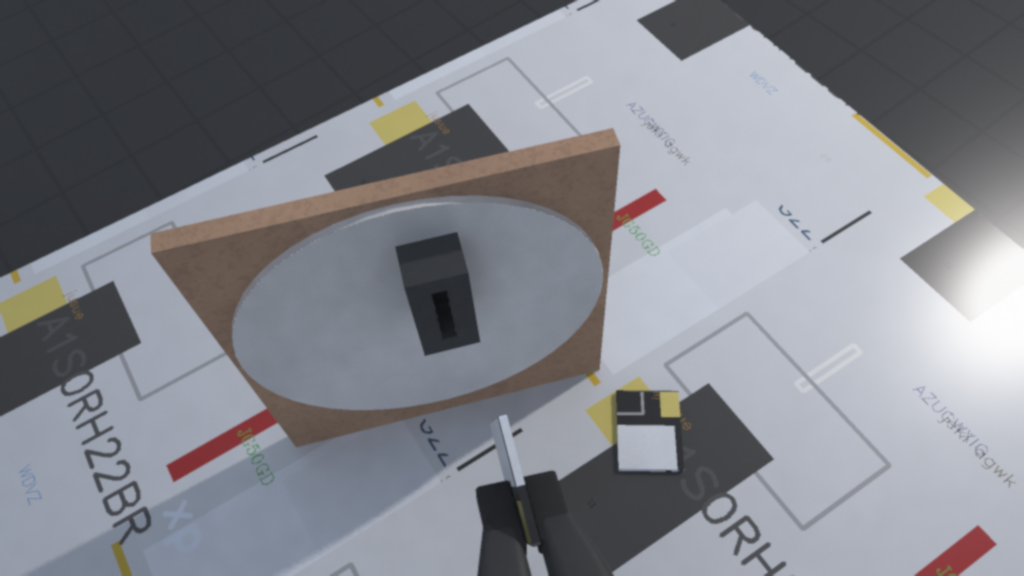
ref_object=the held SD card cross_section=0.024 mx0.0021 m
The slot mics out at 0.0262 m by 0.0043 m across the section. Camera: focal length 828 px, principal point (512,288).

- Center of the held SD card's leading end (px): (497,419)
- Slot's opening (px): (445,317)
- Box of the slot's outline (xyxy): [431, 291, 457, 340]
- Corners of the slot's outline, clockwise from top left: (431,295), (447,291), (457,337), (443,340)
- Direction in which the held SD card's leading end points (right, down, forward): [-0.26, -0.95, 0.19]
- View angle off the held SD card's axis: 87 degrees
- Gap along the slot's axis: 0.0350 m
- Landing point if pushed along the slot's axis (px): (468,307)
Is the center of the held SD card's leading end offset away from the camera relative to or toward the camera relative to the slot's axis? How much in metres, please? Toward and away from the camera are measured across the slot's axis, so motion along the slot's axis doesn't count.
Toward, 0.0019 m
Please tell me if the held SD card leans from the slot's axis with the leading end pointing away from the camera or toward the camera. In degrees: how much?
Toward, 20 degrees
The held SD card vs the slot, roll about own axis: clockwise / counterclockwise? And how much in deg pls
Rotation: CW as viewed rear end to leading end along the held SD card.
Clockwise, 5 degrees
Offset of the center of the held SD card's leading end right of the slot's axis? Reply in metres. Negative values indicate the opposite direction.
0.0070
